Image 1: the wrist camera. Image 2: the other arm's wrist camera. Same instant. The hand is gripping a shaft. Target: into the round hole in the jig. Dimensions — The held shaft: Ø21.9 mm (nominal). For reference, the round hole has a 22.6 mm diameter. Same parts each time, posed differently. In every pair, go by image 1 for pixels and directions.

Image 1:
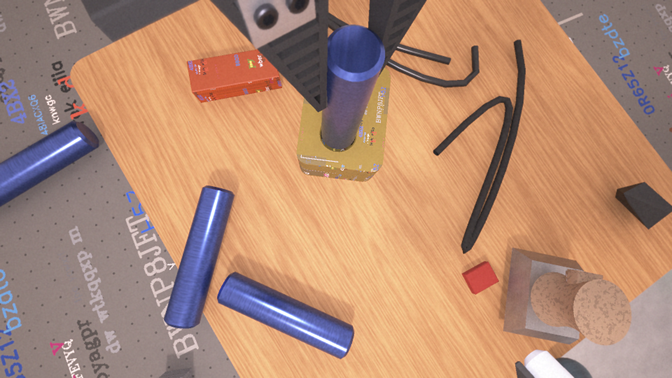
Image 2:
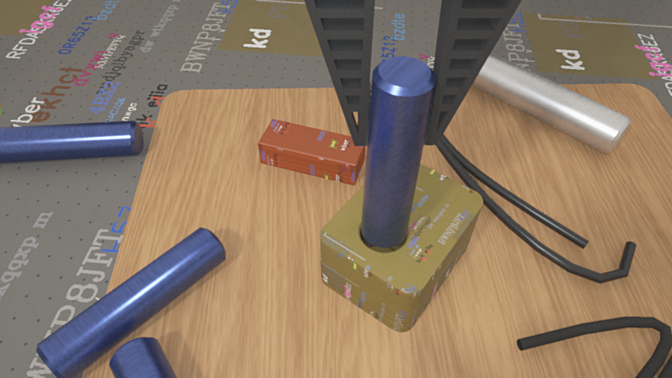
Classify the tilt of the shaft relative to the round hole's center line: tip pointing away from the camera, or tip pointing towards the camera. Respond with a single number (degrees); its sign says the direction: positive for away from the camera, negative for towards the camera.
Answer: 0.0

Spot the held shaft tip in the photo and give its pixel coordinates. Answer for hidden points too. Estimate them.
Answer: (338, 133)

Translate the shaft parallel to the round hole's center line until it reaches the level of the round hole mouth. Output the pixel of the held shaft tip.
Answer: (338, 133)

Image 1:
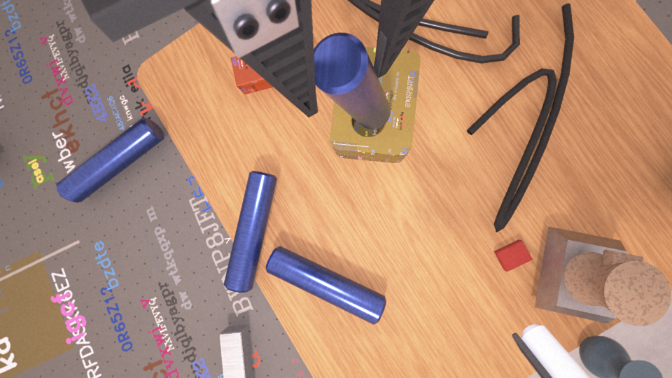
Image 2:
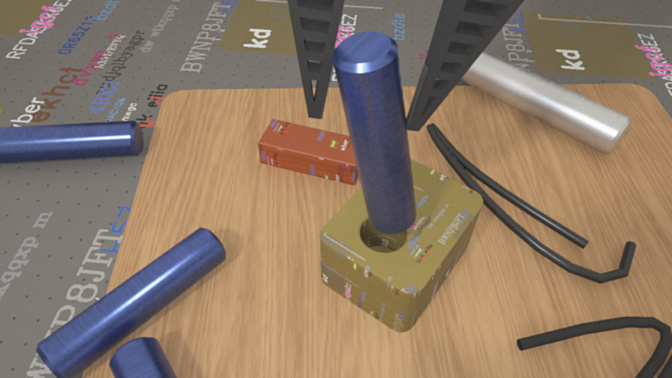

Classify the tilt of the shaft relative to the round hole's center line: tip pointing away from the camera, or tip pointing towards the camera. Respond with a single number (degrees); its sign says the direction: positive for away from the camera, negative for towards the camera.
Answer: 6.3

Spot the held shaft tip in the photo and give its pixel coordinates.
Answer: (373, 112)

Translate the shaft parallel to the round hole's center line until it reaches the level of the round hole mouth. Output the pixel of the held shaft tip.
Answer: (373, 117)
